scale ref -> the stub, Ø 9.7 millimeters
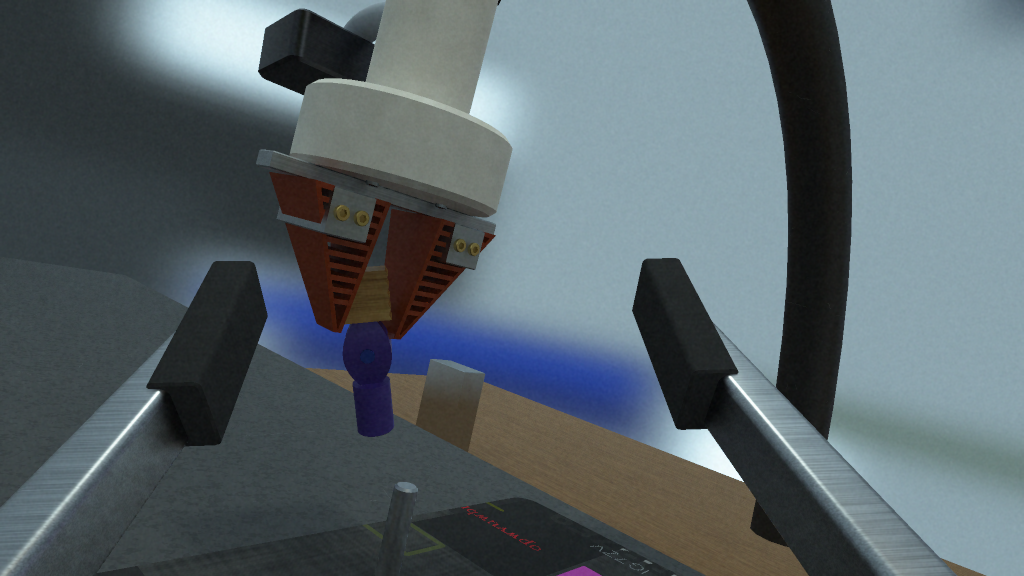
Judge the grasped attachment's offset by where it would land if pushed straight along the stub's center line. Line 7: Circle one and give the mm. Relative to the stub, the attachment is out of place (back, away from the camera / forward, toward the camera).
Back, away from the camera, 23 mm
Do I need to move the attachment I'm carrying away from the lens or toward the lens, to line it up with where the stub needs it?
I need to move it toward the lens.
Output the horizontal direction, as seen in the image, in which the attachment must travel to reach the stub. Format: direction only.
right
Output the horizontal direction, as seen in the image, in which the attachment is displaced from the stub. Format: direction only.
left
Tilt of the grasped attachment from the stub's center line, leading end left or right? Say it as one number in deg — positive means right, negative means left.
16
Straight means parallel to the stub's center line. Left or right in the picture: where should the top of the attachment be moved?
Right
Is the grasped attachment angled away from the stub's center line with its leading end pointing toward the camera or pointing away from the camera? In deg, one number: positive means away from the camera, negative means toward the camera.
14
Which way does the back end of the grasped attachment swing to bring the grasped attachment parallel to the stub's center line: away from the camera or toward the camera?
away
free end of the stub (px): (406, 485)
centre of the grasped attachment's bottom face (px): (376, 428)
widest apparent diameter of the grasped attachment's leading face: 37 px
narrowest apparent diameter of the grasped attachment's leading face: 16 px
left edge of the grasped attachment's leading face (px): (358, 429)
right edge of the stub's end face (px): (416, 487)
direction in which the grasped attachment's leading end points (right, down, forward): [0.04, 0.96, 0.26]
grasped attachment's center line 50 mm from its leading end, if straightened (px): (401, 315)
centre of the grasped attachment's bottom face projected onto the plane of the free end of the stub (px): (369, 460)
